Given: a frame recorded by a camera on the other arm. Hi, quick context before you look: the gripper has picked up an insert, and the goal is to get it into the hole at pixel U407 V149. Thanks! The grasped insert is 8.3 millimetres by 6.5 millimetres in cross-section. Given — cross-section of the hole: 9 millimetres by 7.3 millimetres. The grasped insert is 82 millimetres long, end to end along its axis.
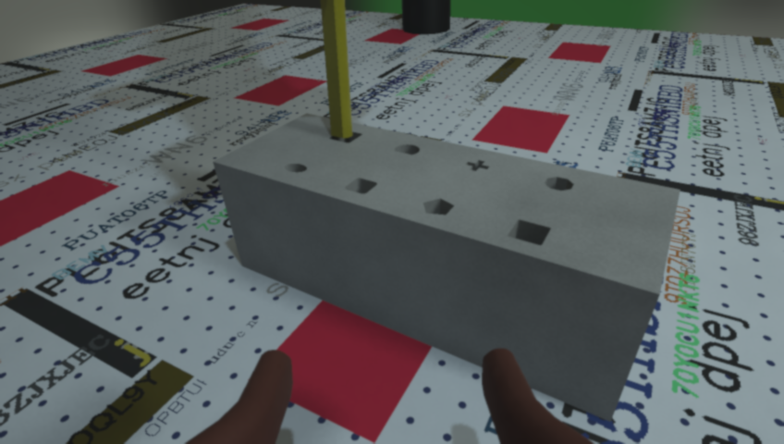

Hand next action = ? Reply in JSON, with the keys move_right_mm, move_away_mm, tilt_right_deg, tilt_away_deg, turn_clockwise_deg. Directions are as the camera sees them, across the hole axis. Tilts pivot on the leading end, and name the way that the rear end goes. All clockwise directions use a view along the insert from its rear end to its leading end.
{"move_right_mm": 23.5, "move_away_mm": -14.3, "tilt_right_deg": -1, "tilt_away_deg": -9, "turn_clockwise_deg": -11}
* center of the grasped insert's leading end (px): (341, 135)
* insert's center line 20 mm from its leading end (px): (337, 80)
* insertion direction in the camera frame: [0.03, 0.82, 0.57]
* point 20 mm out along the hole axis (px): (405, 94)
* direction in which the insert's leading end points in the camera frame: [0.02, 0.90, 0.43]
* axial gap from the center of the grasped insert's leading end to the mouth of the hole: 1 mm
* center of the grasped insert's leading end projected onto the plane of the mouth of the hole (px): (341, 137)
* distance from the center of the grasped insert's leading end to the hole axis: 27 mm
